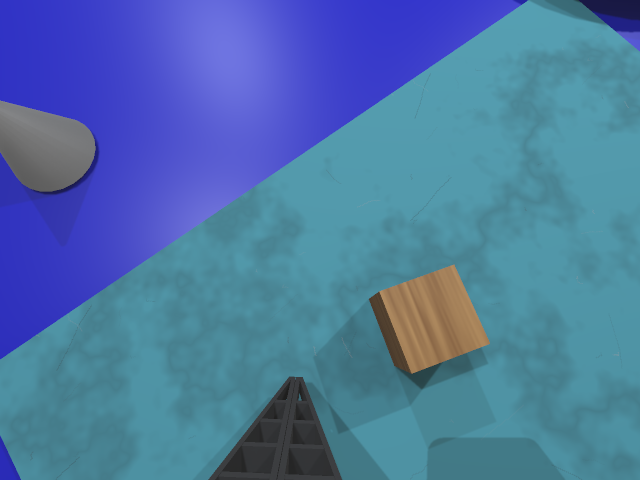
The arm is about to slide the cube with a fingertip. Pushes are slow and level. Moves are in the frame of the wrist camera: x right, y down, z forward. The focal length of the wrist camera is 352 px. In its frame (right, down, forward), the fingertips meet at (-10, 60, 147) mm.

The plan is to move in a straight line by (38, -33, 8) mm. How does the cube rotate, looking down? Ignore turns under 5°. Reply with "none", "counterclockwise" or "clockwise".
clockwise
